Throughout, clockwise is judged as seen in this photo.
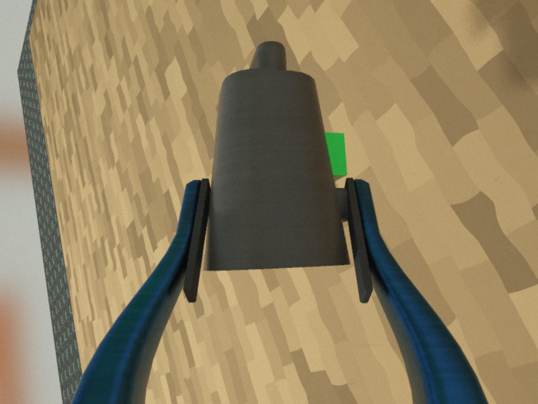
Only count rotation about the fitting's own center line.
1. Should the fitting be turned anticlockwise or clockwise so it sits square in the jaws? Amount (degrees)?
anticlockwise, 15 degrees
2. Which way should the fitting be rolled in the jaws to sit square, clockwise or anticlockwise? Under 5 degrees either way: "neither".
anticlockwise
